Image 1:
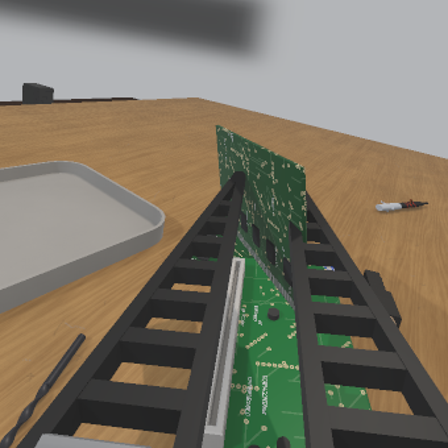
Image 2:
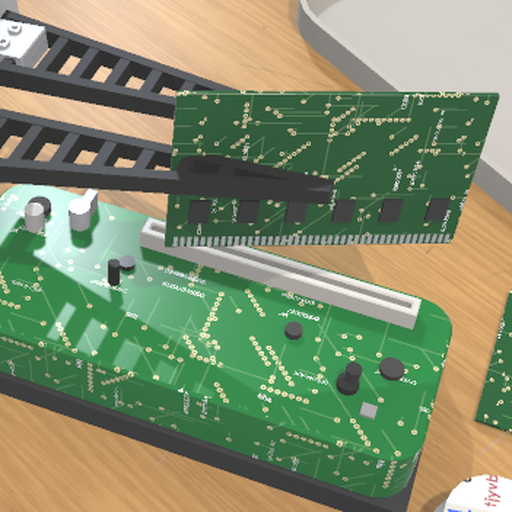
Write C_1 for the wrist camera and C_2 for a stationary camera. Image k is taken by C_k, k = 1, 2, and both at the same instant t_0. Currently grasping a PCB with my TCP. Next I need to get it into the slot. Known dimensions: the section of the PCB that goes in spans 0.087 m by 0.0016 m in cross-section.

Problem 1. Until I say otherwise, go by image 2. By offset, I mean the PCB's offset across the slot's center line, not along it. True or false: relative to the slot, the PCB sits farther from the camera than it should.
False
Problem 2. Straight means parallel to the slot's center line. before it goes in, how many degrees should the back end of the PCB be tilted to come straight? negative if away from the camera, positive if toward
+5°
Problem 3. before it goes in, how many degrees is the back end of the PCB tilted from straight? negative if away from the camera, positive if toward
-5°
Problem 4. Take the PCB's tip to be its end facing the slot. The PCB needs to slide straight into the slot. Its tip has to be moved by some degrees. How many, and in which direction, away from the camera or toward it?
5 degrees, away from the camera.
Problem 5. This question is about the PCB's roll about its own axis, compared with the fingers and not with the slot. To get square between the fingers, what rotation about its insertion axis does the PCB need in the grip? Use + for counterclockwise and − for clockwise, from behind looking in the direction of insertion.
-26°
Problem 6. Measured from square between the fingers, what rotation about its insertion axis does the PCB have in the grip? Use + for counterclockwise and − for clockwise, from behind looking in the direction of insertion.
26°
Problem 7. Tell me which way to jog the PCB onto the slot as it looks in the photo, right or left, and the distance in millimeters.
Left, 8.5 millimeters
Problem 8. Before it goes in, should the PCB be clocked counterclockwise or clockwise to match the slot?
clockwise
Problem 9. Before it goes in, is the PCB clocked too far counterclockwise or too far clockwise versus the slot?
counterclockwise
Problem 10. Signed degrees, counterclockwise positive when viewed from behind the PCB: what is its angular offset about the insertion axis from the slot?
+26
